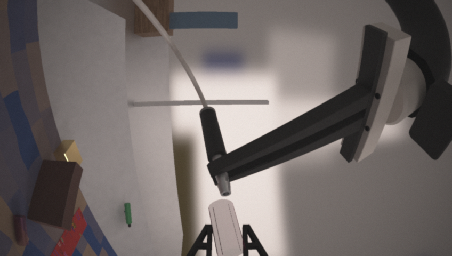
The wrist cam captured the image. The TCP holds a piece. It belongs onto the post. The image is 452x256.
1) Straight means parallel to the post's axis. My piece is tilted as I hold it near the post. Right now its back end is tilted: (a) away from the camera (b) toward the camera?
b
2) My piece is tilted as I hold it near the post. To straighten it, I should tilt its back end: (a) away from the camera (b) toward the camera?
a
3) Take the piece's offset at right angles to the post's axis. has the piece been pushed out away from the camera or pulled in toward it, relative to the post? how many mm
pulled in toward the camera, 7 mm
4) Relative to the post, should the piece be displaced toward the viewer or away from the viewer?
Away from the viewer
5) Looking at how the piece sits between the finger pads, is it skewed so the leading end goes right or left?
left
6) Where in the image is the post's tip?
[226, 193]
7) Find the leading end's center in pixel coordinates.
[220, 206]
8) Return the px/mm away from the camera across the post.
0.8
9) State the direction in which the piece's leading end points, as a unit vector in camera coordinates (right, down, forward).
[-0.19, -0.51, 0.84]
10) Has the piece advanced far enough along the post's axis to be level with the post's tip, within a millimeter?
no
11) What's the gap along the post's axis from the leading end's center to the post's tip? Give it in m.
0.011 m
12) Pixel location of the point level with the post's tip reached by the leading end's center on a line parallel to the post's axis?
[217, 189]
